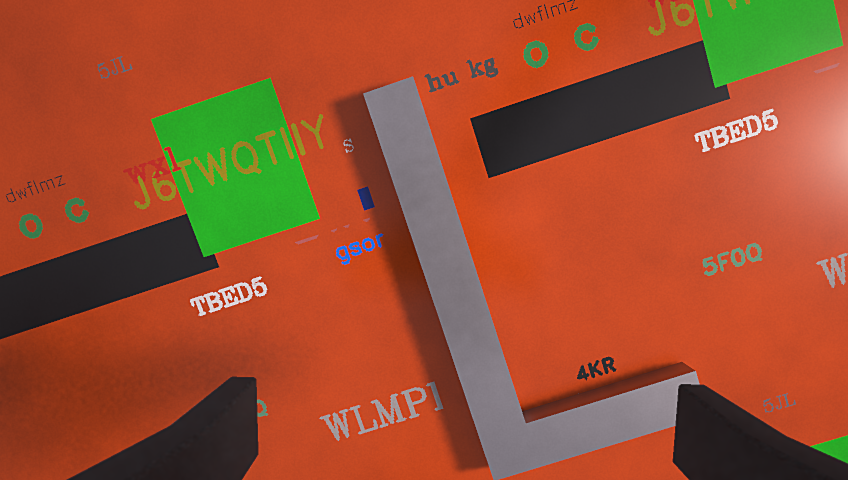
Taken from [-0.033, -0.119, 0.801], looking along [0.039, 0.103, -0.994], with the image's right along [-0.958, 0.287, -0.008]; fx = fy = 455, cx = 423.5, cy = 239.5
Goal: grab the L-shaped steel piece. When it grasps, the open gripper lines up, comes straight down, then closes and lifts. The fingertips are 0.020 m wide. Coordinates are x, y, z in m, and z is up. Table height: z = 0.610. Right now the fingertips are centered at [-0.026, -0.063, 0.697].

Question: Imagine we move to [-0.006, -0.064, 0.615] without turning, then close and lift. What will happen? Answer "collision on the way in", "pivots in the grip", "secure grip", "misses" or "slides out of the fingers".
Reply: secure grip

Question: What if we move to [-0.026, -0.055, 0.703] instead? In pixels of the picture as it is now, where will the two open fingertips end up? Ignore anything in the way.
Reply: [260, 463] and [697, 471]

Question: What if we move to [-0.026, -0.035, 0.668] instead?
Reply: [321, 452] and [644, 457]

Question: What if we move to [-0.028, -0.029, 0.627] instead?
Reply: [355, 406] and [605, 410]

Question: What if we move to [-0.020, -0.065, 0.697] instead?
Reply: [232, 415] and [649, 422]
